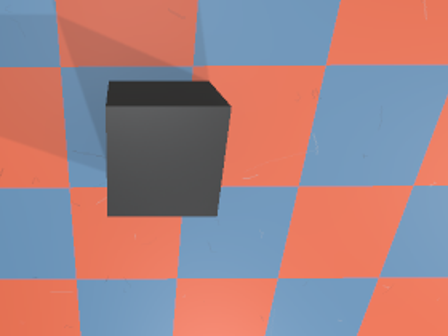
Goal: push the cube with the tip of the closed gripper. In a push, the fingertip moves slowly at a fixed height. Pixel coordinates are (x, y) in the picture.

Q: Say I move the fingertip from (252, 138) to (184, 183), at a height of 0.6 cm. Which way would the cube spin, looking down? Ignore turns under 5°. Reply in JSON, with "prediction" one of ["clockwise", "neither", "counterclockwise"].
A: {"prediction": "clockwise"}

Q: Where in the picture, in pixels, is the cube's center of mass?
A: (160, 145)

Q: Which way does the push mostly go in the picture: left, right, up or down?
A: left
